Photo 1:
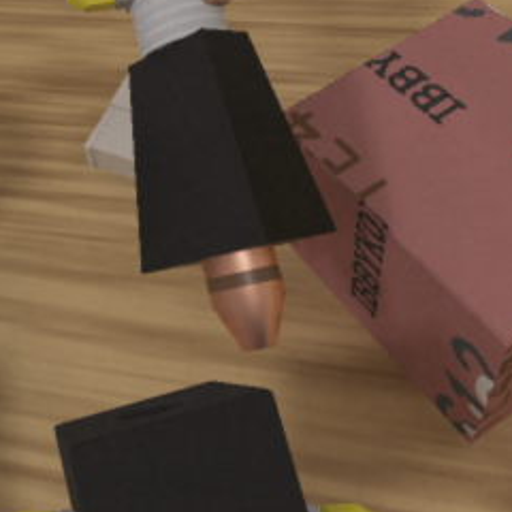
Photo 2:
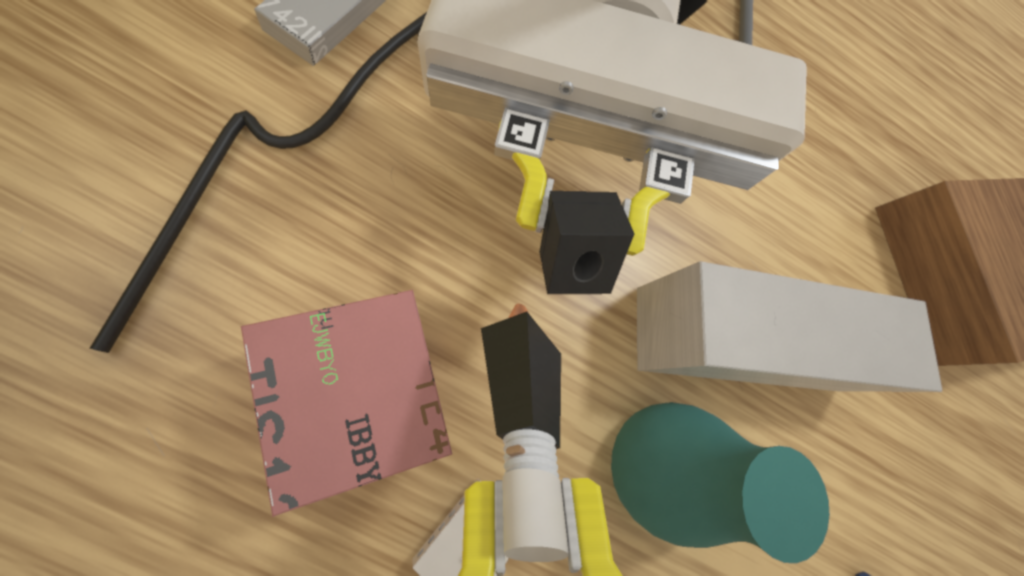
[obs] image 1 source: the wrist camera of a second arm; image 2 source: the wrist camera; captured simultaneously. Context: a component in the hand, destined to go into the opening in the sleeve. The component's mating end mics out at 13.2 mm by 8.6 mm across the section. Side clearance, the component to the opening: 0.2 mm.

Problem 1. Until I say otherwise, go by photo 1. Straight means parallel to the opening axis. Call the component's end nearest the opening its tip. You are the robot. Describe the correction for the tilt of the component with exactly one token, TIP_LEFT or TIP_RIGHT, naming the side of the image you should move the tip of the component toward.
TIP_RIGHT
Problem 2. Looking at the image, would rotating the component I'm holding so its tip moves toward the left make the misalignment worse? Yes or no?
Yes
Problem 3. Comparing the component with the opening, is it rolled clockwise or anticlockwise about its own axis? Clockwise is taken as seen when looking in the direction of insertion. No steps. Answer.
anticlockwise
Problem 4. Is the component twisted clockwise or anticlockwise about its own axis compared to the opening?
anticlockwise
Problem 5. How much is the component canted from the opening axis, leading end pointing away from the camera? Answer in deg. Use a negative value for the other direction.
1
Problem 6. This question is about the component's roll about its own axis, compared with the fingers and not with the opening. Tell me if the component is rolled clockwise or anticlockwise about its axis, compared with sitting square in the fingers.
anticlockwise
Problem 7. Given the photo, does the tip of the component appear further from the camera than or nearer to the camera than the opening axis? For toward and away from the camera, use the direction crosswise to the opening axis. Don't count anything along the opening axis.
further
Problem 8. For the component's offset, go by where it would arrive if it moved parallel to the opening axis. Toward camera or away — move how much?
22.9 mm toward the camera.
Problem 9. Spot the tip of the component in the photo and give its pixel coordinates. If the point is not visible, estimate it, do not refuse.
(259, 348)
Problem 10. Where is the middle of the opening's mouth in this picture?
(150, 408)
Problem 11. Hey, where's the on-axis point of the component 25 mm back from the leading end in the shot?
(220, 186)
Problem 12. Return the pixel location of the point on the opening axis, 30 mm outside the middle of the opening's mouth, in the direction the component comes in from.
(91, 177)
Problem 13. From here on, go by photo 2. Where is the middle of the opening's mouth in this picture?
(588, 267)
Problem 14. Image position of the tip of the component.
(520, 308)
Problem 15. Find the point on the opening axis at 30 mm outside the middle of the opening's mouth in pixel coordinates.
(610, 342)
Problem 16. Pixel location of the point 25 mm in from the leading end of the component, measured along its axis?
(524, 369)
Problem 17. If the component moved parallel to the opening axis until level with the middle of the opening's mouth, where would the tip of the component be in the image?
(520, 304)
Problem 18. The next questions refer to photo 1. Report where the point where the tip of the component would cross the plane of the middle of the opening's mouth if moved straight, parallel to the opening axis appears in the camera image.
(263, 362)
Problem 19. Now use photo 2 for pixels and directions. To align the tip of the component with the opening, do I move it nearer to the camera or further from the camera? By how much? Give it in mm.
12.2 mm nearer
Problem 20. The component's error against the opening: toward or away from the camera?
Away
